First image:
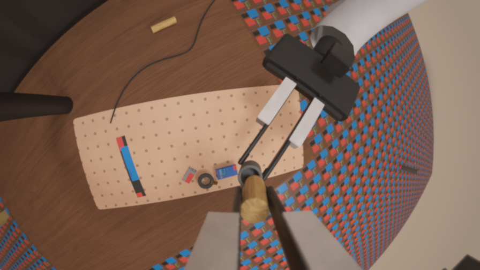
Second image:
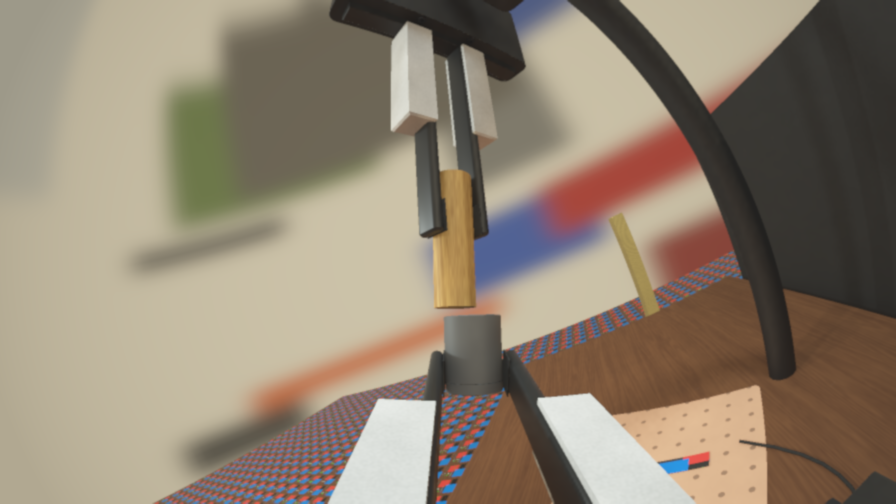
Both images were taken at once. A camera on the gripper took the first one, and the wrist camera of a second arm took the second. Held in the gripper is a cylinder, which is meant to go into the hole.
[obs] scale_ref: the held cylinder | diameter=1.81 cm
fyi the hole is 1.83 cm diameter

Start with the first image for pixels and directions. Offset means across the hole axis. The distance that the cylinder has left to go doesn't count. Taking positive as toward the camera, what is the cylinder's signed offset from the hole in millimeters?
-5.8 mm
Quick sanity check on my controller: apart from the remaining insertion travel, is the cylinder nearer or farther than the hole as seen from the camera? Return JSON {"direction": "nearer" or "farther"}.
{"direction": "farther"}
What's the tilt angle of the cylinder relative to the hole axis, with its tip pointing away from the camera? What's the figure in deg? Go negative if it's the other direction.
0
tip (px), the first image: (254, 184)
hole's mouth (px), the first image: (250, 177)
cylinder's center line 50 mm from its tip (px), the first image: (254, 204)
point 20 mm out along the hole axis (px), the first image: (249, 183)
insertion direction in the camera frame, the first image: [0.07, -0.02, 1.00]
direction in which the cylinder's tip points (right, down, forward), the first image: [0.07, -0.02, 1.00]
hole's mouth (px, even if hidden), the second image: (472, 316)
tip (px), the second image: (455, 307)
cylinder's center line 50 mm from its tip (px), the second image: (452, 198)
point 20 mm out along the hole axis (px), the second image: (470, 269)
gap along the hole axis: 3.9 mm
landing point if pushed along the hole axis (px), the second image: (455, 316)
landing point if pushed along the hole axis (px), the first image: (254, 183)
